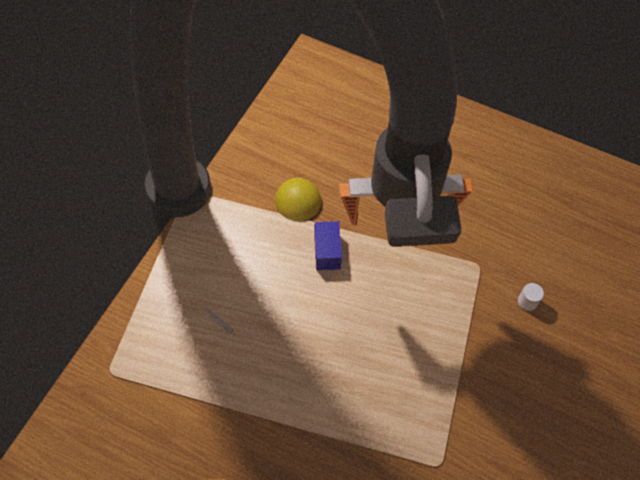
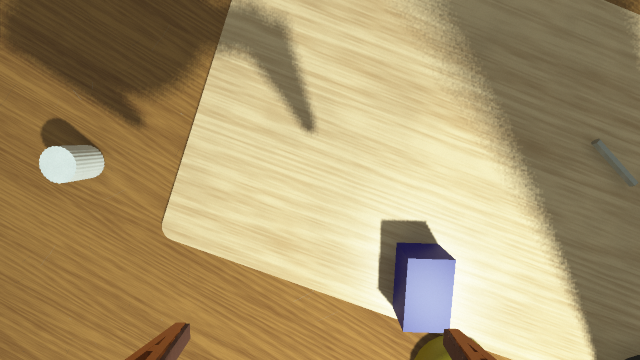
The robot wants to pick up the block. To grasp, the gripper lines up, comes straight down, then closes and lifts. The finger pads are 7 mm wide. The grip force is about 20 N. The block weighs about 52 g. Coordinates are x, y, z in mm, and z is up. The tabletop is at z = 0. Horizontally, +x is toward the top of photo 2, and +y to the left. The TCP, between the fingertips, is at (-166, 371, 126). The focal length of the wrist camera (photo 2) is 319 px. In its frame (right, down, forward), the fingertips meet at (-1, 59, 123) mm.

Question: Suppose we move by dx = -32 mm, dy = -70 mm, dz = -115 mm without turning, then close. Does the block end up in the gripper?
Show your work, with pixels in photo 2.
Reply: Open fingertips: (347, 279) and (475, 281)
Their height above the table: 11 mm
Way in: clear.
The fingers overlap it by 22 mm from their tips.
Width at the pads: 31 mm
Once gripped, the pads press on it head-on.
Weight: about 52 g
Center of mass: (421, 285), 1 mm horizontally from the middle of where it's gripped
The pads can hold that.
Answer: Yes.

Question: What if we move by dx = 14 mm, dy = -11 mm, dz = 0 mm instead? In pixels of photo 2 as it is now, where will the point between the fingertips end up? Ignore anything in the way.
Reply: (346, 299)

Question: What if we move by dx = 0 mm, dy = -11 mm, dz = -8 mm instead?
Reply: (342, 322)

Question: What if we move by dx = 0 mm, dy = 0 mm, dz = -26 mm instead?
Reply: (317, 299)

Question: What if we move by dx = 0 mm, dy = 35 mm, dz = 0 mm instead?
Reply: (225, 333)
